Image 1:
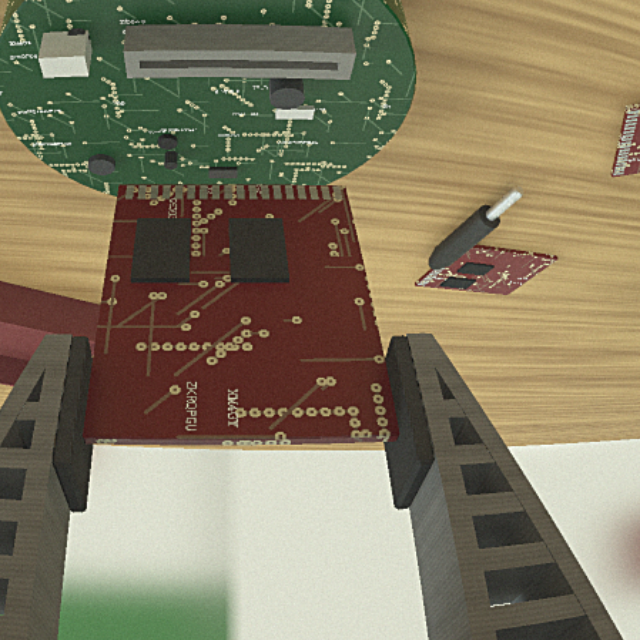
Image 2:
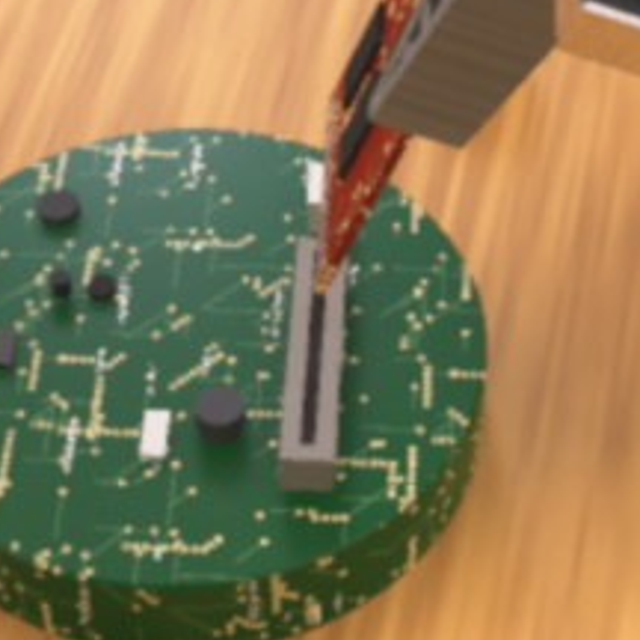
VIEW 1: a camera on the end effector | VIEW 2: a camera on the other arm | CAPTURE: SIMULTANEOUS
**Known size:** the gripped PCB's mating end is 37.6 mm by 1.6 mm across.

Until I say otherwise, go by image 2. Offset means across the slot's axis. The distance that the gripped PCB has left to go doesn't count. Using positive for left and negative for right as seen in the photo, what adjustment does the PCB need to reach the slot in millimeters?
+2 mm

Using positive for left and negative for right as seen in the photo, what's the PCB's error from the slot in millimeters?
-2 mm

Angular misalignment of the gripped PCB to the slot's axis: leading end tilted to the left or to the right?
left

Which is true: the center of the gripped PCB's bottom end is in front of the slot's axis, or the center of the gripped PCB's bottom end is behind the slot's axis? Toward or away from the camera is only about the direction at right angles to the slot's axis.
behind

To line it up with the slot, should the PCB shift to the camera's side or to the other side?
the camera's side

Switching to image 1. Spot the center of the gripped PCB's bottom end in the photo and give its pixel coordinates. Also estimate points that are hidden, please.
(232, 187)

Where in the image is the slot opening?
(239, 64)

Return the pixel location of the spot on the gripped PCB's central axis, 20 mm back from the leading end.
(236, 271)

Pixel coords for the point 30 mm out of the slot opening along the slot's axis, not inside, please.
(244, 197)

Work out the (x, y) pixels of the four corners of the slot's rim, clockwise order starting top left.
(139, 60), (340, 62), (338, 70), (140, 68)

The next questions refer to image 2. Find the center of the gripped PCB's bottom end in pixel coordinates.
(326, 194)

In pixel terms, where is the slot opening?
(315, 343)

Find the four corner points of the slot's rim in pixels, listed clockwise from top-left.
(314, 250), (329, 250), (315, 445), (299, 444)

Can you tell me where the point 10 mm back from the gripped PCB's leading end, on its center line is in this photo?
(352, 145)

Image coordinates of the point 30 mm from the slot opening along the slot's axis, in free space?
(313, 199)

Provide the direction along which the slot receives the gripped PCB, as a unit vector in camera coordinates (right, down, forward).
[0.04, 0.66, 0.75]

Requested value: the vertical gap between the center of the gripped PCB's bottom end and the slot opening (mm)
29

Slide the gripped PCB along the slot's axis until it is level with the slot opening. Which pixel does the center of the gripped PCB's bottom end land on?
(327, 334)

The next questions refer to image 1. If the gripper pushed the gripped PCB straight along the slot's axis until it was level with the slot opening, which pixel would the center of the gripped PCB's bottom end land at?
(229, 58)
